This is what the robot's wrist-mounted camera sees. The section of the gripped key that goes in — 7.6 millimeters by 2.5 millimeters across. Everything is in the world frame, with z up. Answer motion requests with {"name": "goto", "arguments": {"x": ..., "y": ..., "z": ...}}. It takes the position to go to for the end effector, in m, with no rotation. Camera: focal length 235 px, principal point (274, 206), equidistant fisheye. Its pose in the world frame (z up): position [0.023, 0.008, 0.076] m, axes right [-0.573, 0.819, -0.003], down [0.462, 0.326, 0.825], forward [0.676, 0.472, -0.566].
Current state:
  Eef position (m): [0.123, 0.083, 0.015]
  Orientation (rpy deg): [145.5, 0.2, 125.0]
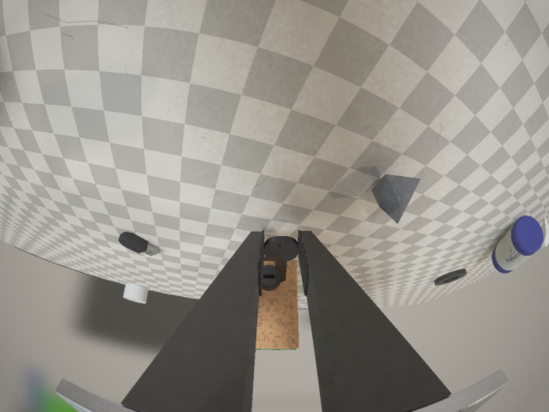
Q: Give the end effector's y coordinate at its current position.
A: 0.083 m
